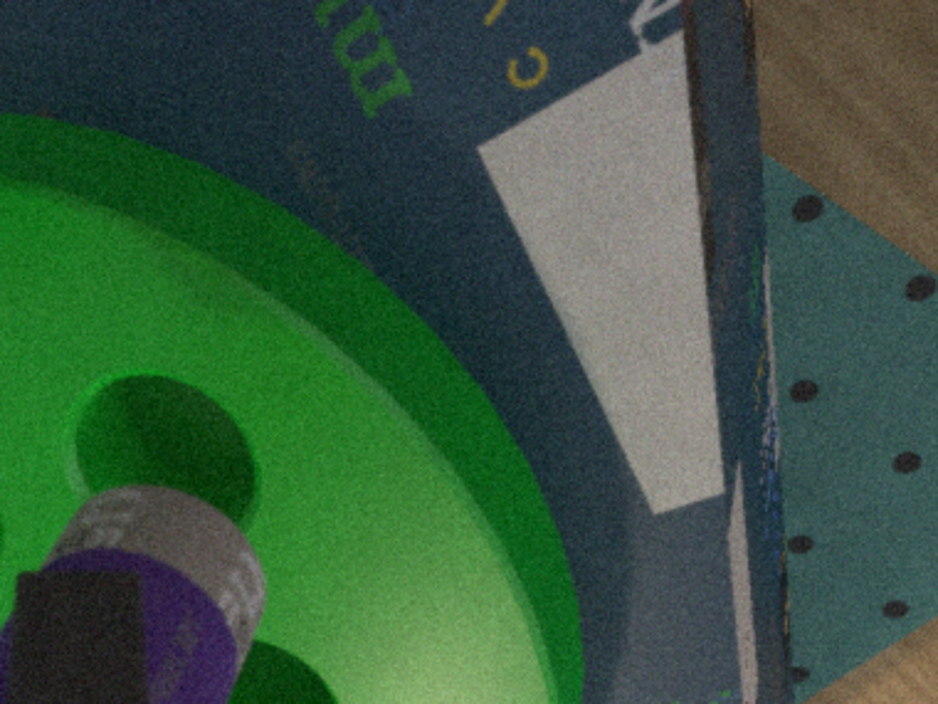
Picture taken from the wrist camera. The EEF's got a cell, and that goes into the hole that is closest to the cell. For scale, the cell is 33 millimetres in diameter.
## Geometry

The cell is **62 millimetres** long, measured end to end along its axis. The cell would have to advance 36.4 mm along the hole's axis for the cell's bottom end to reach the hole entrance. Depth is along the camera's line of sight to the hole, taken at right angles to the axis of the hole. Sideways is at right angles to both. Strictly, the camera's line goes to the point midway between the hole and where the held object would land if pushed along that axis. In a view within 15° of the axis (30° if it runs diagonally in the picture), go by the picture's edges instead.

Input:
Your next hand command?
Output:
Tilt the cell's tail end 3 degrees left, pivoting on its tip. Move the cell 10 mm left and 12 mm away from the camera. Then guide it straight in.
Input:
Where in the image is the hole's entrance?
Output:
(158, 470)
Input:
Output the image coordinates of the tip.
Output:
(161, 577)
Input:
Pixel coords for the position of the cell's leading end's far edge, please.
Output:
(116, 639)
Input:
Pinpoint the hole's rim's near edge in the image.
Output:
(203, 400)
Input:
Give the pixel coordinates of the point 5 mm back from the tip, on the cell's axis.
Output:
(151, 596)
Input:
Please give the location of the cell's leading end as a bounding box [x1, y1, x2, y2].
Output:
[61, 483, 266, 660]
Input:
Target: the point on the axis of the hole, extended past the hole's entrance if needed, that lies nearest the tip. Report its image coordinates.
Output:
(75, 587)
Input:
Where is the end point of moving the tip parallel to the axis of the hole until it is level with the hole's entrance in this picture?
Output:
(239, 455)
